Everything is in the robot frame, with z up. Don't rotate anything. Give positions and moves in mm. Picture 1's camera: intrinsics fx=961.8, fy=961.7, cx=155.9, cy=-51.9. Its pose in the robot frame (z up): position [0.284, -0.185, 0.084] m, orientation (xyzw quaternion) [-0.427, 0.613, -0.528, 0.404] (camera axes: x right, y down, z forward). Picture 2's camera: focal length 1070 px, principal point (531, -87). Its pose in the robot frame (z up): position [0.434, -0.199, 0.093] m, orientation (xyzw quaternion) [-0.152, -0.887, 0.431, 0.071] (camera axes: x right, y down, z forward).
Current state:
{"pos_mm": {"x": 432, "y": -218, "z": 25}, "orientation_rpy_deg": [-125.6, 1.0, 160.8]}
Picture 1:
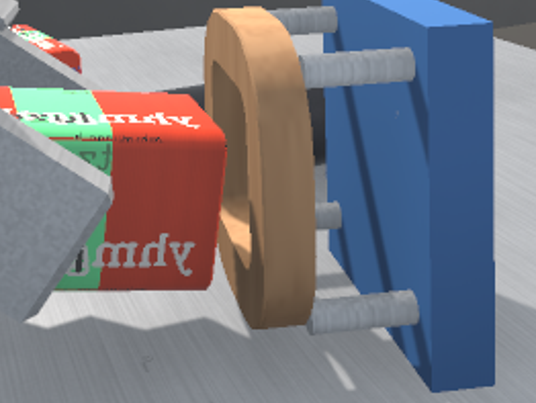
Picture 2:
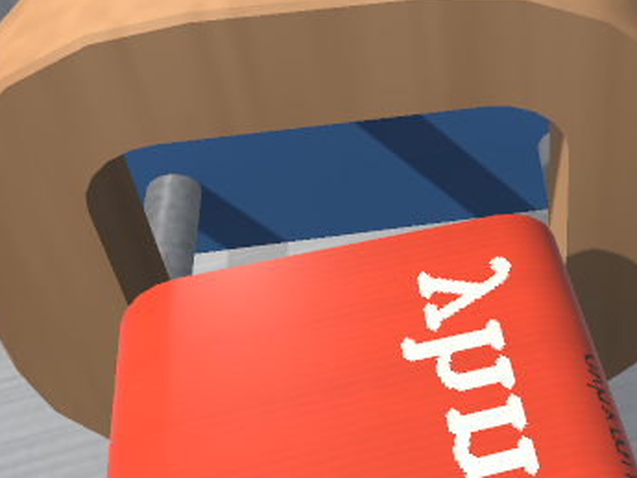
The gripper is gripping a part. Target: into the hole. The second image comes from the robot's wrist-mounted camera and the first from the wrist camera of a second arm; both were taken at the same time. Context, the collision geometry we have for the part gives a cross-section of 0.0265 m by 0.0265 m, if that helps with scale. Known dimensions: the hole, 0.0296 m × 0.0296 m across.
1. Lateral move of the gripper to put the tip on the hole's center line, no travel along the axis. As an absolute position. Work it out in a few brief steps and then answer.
Now at {"x": 432, "y": -218, "z": 25}
Move by {"x": 0, "y": 0, "z": 4}
x: 432 + 0 = 432
y: -218 + 0 = -218
z: 25 + 4 = 29
Final answer: {"x": 432, "y": -218, "z": 29}
